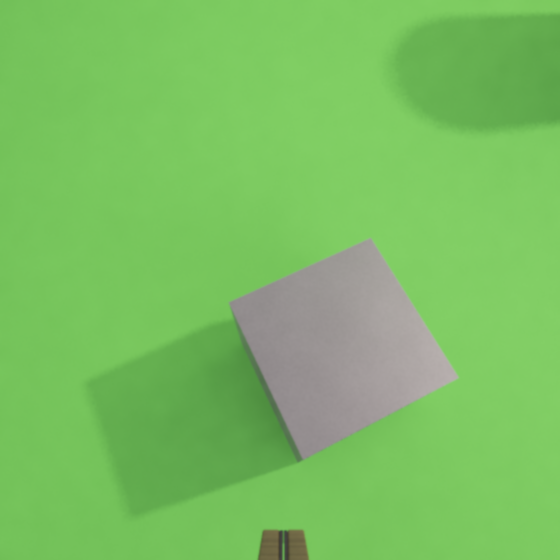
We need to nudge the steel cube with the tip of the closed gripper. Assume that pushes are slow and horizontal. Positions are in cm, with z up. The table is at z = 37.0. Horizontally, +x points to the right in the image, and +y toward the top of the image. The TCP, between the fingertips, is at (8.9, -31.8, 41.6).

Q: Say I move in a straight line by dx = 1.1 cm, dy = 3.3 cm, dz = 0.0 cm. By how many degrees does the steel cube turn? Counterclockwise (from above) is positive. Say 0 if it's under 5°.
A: 0

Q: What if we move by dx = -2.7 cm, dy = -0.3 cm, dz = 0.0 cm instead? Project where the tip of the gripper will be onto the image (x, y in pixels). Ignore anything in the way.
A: (177, 559)
